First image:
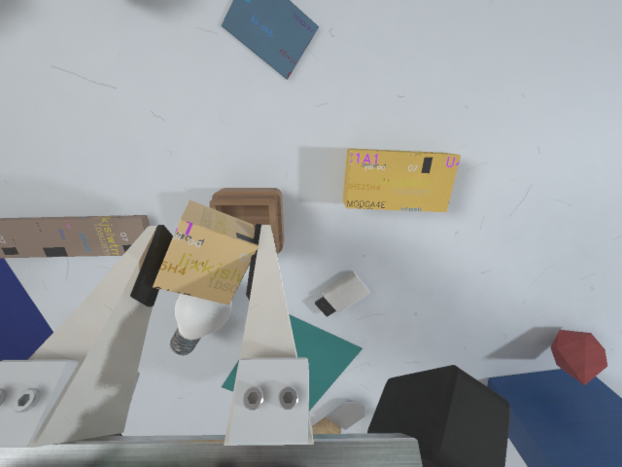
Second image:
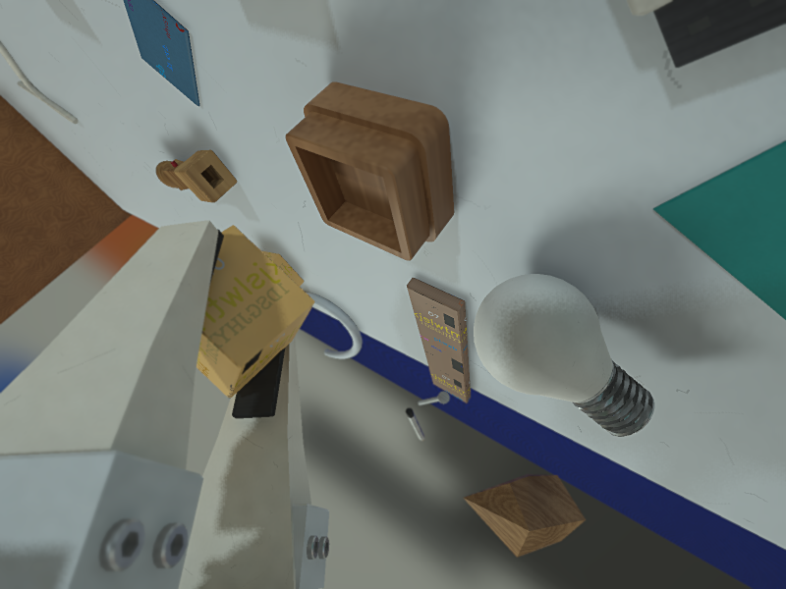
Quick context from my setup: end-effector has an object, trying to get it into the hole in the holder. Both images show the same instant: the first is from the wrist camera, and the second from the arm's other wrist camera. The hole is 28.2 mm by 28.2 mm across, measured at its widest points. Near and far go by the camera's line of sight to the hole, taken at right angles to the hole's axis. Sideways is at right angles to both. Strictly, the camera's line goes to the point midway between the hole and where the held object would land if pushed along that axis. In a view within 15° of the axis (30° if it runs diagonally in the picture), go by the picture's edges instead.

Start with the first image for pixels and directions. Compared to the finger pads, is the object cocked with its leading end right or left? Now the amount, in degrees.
left, 16°
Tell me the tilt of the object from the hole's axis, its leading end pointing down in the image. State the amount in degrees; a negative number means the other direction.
-2
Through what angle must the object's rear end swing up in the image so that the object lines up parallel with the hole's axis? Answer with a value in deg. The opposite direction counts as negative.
2
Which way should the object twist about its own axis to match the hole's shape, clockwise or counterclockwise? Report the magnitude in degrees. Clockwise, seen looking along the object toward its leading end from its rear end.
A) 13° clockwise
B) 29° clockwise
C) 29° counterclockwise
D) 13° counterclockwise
C
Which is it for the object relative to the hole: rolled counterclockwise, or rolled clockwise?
clockwise
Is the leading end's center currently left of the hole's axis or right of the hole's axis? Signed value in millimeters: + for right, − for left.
-6.4
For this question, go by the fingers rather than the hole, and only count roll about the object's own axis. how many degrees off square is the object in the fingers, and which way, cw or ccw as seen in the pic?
30° cw
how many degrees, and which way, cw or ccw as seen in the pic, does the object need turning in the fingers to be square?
30° ccw
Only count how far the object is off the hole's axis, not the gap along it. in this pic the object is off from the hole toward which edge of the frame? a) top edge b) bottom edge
a
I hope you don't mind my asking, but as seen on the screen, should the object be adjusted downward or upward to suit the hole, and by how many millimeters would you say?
Downward, 7.2 mm
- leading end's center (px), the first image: (211, 239)
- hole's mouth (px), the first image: (244, 230)
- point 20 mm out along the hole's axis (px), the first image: (234, 245)
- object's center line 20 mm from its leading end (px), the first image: (207, 262)
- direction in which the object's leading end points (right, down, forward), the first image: [-0.29, -0.39, 0.88]
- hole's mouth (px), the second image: (351, 202)
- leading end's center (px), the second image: (266, 287)
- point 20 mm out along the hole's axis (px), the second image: (303, 254)
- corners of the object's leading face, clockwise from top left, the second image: (234, 224), (316, 301), (292, 340), (225, 277)
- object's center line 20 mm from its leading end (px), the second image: (202, 337)
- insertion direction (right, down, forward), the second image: [0.56, -0.74, 0.38]
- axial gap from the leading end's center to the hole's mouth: 30.5 mm
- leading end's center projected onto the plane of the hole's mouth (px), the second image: (337, 210)
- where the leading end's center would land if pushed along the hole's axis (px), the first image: (231, 217)
